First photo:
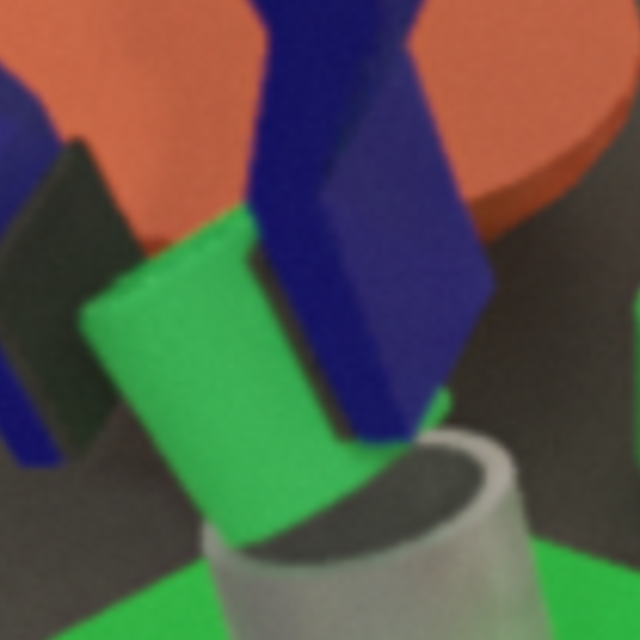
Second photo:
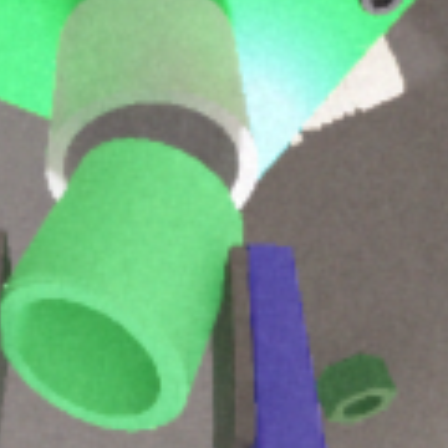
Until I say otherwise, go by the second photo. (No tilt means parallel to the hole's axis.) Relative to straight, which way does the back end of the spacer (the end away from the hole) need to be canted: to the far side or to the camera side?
Far side
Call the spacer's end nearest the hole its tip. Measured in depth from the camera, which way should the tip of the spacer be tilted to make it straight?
Toward the camera
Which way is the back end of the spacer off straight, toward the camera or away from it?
Toward the camera, by 3°.
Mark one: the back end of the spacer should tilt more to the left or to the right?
right
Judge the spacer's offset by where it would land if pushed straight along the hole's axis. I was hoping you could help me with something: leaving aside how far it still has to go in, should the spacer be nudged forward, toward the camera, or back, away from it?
forward
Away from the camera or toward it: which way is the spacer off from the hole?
away
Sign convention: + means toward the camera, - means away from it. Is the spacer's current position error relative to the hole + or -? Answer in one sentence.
The error is -.
